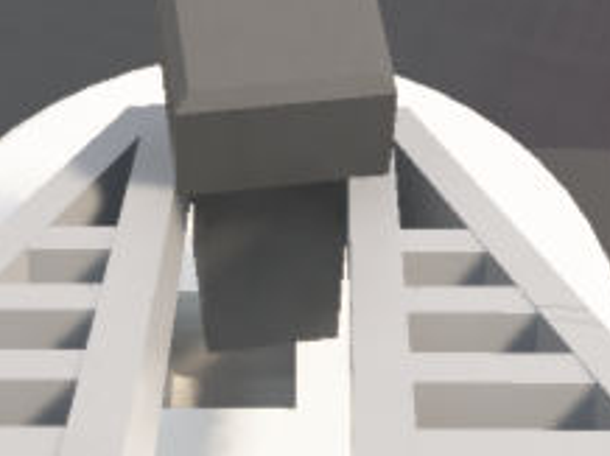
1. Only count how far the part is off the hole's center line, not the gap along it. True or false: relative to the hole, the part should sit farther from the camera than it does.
False

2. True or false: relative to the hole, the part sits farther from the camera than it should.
True

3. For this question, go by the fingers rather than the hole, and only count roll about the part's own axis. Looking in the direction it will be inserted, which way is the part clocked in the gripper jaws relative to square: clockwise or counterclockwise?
Counterclockwise

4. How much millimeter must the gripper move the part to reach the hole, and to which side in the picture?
3 mm to the left

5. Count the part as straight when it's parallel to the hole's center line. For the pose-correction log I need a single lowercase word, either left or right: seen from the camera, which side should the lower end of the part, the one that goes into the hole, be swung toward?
right

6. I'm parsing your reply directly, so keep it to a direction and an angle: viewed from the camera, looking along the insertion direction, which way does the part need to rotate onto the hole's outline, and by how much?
clockwise 9°

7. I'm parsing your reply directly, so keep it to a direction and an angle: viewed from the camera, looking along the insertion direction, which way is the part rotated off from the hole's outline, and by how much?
counterclockwise 9°

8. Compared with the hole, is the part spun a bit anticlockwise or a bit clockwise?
anticlockwise
